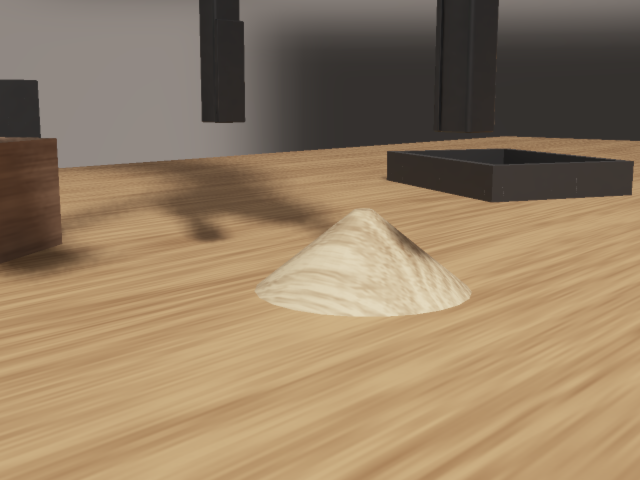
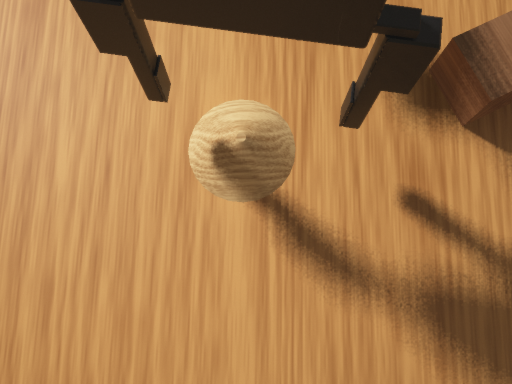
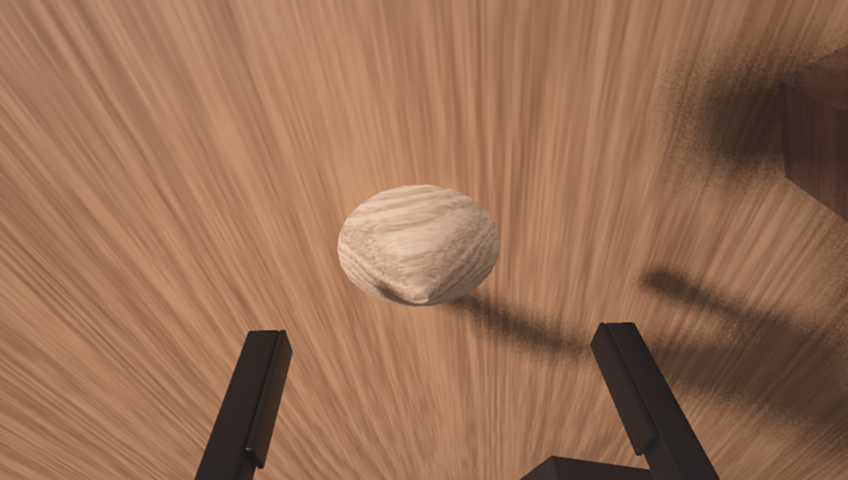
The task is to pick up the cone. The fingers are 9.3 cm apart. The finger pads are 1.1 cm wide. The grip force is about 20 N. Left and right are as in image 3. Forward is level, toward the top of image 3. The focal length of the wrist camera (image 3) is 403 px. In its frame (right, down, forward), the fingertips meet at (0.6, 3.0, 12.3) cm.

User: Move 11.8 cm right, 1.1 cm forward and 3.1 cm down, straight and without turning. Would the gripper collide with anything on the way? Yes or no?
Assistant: No

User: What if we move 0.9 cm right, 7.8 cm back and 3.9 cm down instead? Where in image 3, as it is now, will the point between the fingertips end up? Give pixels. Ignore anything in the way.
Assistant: (451, 368)

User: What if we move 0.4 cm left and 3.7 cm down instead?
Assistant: (424, 256)
